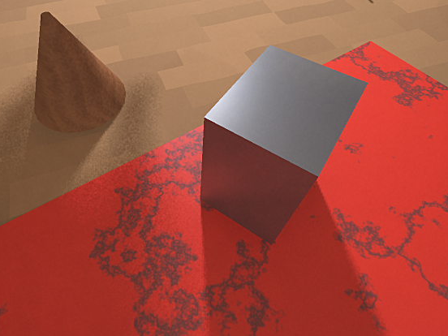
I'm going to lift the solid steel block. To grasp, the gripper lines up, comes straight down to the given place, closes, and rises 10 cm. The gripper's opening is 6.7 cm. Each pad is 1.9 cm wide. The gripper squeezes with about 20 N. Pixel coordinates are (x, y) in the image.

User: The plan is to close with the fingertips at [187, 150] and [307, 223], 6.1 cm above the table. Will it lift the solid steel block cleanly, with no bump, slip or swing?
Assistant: No
